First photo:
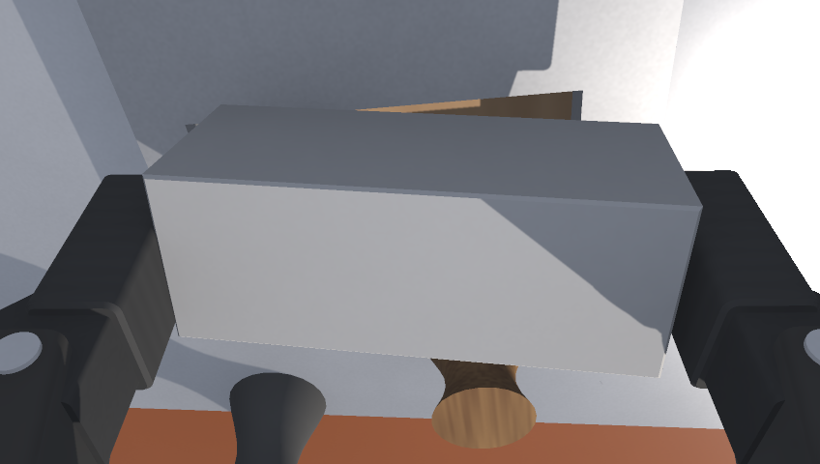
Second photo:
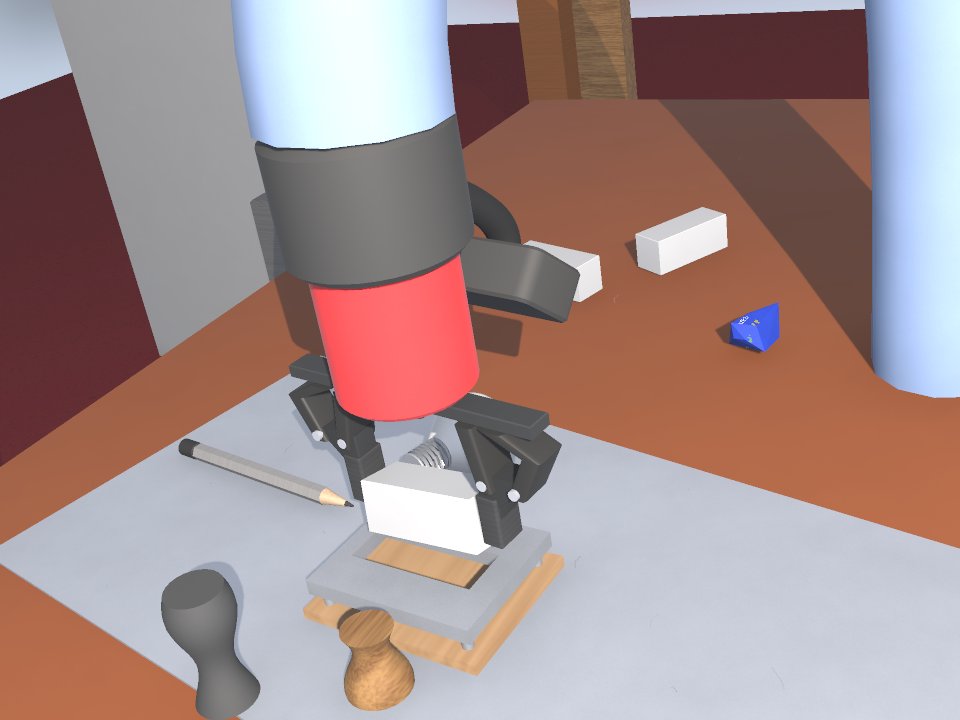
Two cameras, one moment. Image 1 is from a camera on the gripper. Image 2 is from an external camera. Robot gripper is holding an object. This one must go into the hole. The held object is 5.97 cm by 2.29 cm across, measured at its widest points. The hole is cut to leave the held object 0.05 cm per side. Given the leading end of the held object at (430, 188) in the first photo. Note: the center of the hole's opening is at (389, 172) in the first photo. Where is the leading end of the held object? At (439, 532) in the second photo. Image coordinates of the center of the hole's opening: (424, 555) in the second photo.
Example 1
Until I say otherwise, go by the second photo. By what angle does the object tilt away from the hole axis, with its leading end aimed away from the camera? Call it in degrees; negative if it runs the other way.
-12
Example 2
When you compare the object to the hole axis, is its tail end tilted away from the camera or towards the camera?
Away
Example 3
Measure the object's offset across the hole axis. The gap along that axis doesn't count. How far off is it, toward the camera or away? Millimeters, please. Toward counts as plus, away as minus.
+1 mm
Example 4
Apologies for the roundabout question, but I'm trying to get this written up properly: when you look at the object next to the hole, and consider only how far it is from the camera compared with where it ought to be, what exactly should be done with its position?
Move it farther from the camera
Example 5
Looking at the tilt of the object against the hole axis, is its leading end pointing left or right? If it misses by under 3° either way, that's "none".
none
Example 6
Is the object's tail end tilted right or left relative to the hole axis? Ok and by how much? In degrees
2° right
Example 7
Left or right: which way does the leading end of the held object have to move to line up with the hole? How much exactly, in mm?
8 mm left
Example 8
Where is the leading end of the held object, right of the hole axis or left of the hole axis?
Right
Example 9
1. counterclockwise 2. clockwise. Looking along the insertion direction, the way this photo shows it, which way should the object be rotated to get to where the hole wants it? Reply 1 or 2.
1
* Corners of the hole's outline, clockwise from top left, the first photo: (184, 124), (583, 90), (574, 215), (227, 241)
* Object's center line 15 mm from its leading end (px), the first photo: (418, 240)
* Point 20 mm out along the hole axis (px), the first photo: (384, 254)
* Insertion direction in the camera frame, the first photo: [0.01, -0.64, 0.77]
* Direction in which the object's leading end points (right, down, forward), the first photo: [0.13, -0.50, 0.86]
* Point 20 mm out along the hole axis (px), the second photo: (416, 517)
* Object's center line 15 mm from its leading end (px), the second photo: (433, 499)
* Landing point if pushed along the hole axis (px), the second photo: (443, 553)
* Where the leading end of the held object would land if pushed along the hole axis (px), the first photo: (429, 147)
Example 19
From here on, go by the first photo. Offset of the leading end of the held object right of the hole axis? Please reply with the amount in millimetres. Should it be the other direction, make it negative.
6
